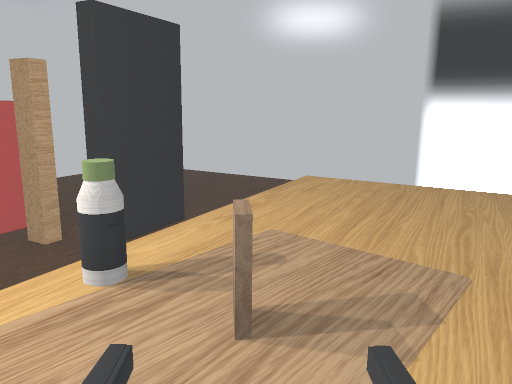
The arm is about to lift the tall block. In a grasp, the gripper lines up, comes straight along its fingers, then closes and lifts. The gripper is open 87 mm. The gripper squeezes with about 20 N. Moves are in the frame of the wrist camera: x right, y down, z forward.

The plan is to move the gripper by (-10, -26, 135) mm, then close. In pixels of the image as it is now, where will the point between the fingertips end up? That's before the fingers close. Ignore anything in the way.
(239, 241)

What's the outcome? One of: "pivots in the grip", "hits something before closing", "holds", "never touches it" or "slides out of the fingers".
holds

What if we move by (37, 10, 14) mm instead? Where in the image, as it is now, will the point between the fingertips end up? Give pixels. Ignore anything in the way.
(341, 366)

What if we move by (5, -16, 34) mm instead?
(262, 292)
